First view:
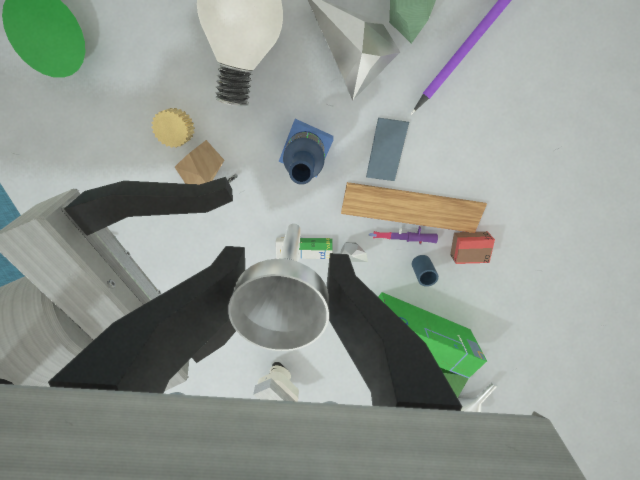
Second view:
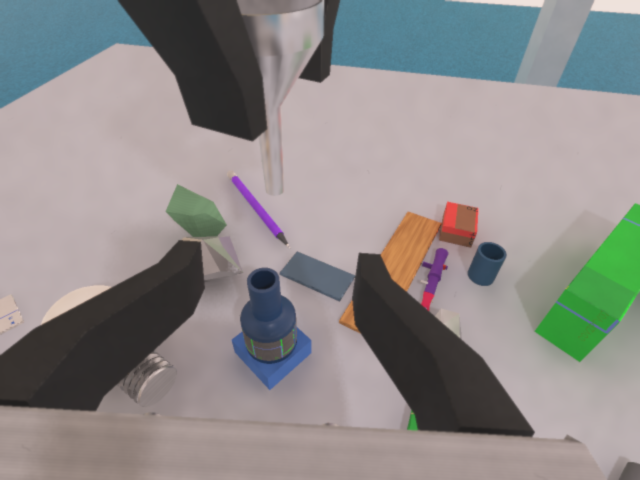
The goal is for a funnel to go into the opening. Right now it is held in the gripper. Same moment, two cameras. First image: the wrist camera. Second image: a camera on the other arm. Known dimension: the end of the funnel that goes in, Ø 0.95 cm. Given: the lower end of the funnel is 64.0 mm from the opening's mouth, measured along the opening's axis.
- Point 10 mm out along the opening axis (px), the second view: (261, 267)
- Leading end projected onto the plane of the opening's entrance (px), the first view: (301, 188)
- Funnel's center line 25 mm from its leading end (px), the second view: (270, 135)
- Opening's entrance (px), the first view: (301, 172)
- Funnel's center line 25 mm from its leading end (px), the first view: (289, 253)
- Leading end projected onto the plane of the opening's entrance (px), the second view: (283, 287)
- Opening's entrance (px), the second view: (263, 279)
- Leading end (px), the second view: (274, 190)
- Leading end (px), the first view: (293, 229)

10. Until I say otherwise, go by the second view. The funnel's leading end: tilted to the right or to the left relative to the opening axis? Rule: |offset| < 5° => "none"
none

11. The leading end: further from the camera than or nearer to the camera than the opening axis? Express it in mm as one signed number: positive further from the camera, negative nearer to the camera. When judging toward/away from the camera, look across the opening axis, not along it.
-7

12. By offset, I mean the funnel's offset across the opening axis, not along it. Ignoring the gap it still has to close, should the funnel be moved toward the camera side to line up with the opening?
No
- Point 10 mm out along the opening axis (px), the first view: (300, 177)
